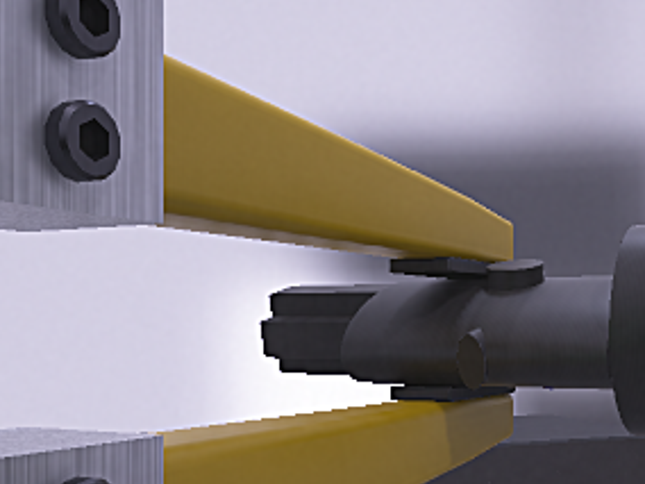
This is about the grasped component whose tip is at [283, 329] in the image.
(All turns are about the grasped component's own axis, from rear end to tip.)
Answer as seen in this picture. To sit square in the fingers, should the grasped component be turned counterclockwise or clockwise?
clockwise

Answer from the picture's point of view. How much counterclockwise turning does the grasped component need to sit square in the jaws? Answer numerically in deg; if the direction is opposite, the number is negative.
-14

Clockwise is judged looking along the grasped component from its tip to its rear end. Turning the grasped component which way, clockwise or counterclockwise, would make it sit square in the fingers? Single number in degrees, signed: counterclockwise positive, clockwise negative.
14
